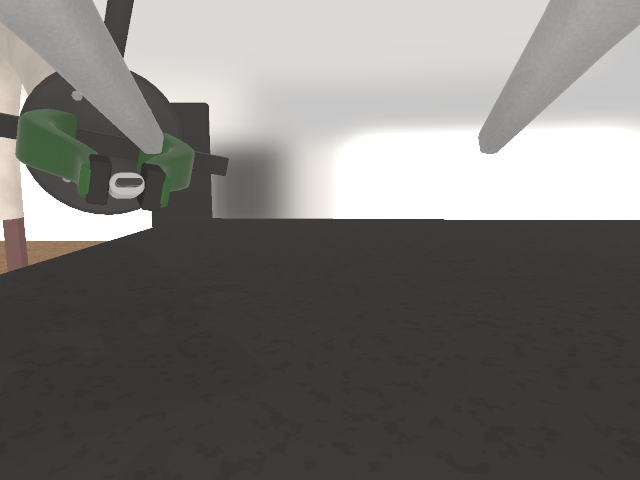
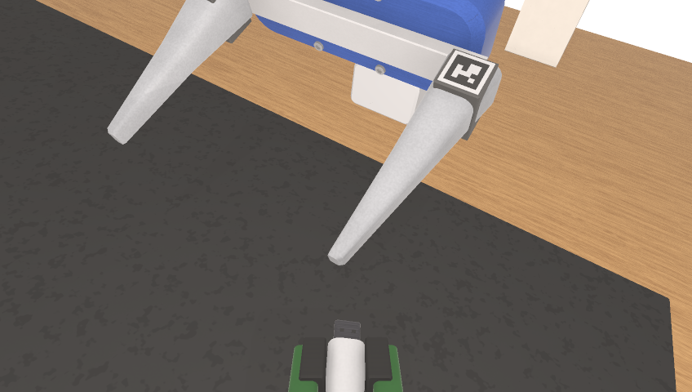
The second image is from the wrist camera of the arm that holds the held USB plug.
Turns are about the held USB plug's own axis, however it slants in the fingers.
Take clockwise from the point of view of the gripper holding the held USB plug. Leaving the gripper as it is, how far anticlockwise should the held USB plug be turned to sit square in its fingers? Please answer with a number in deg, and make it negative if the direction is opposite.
9
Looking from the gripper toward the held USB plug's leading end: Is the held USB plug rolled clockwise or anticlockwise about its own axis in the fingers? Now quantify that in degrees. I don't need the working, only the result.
9° clockwise
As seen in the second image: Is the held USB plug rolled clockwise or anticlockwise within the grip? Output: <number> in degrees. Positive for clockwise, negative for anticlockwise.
9
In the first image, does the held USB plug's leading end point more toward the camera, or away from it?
Toward
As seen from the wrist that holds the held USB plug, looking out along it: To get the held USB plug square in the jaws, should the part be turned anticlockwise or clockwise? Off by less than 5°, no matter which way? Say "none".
Anticlockwise
